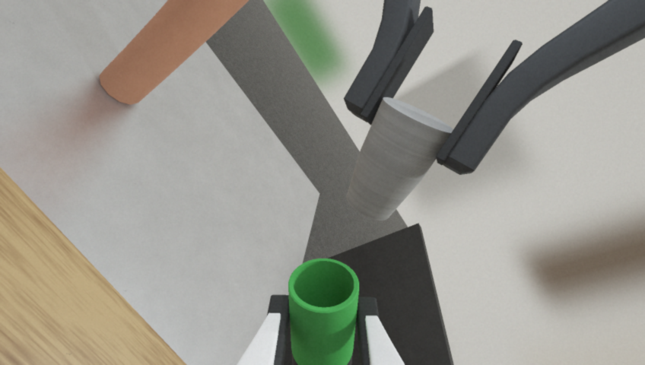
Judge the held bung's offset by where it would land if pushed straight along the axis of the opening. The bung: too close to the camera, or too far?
Too far
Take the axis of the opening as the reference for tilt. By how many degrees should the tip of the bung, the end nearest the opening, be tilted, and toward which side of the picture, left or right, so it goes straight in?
20.5° to the right
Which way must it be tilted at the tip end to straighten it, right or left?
right
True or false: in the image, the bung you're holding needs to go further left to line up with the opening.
True
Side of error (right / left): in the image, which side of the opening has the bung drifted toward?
Right
